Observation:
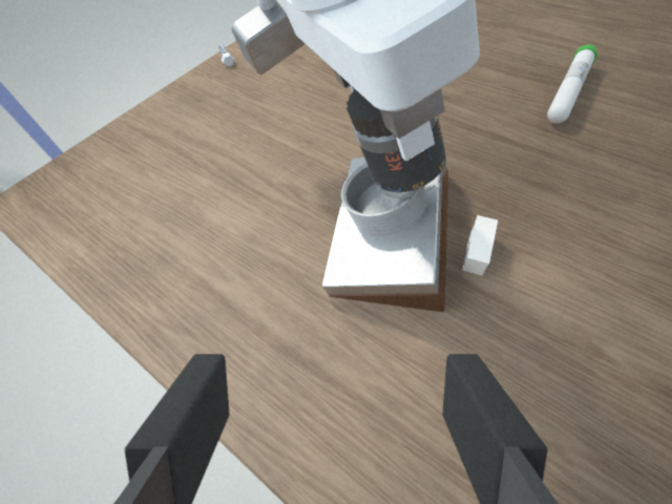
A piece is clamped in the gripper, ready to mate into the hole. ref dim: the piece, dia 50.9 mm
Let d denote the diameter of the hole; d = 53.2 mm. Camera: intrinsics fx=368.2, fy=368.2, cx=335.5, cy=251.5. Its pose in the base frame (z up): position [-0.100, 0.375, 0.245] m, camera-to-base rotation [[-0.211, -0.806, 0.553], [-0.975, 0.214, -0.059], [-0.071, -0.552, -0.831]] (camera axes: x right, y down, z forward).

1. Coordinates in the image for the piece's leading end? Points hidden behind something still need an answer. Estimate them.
(410, 172)
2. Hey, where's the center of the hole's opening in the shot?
(379, 183)
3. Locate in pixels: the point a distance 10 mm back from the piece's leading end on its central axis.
(407, 162)
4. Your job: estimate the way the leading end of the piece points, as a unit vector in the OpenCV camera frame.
[0.37, 0.55, 0.75]
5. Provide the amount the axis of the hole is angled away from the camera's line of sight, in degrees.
48.2
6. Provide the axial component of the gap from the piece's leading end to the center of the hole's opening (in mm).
1
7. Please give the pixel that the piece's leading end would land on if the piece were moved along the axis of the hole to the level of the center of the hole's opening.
(410, 173)
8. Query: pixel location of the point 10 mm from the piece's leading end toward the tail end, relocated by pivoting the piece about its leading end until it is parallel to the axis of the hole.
(407, 162)
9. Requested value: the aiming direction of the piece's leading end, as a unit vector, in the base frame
[-0.11, -0.29, -0.95]
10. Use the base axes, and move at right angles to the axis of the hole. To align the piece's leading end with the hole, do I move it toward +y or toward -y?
+y
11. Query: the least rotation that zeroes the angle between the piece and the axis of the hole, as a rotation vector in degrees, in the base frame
[0, 1, 0]
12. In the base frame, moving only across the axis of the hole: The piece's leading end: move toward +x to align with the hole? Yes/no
Yes
